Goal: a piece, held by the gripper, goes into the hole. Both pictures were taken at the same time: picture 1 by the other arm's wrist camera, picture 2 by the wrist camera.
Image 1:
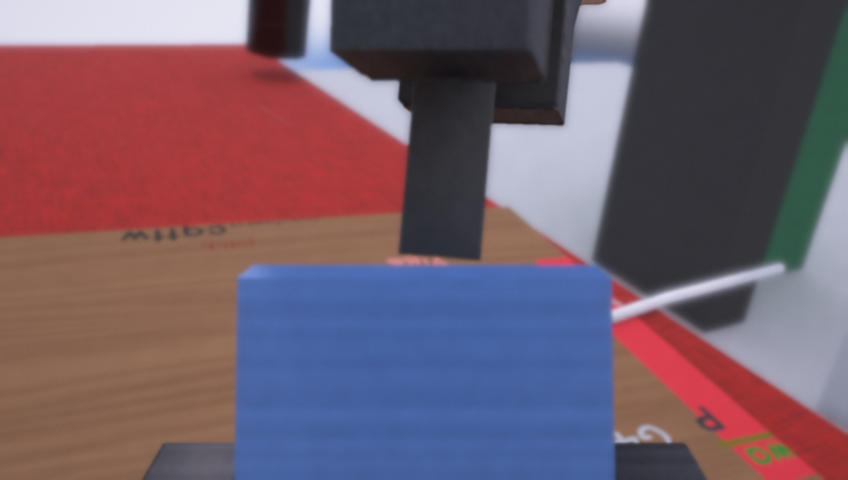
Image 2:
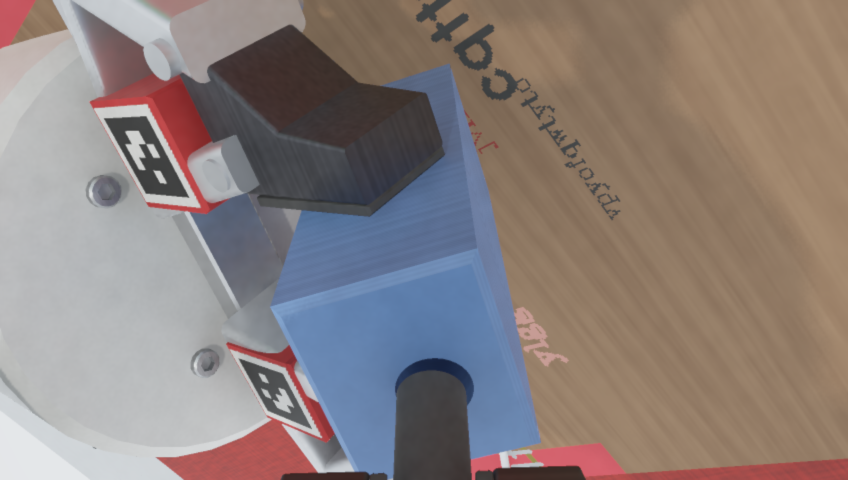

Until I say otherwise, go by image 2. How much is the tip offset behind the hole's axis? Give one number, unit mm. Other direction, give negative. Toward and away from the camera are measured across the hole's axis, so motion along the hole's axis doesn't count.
0.1
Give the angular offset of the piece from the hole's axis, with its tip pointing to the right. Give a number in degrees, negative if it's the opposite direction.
0
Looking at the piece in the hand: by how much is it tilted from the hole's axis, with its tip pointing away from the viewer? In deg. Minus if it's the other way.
-5
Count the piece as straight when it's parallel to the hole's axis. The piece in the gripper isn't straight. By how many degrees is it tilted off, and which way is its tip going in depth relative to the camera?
5°, tip toward the camera
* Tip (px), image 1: x=439, y=257
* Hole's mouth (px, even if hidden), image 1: x=439, y=267
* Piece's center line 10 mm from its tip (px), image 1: x=449, y=140
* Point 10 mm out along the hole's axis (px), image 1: x=439, y=151
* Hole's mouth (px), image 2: x=434, y=389
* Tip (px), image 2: x=431, y=395
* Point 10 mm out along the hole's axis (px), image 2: x=436, y=463
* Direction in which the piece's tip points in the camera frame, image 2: [0.00, -0.55, 0.83]
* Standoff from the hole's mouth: 0.8 mm
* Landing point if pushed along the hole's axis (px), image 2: x=431, y=390
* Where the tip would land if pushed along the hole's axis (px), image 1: x=439, y=267
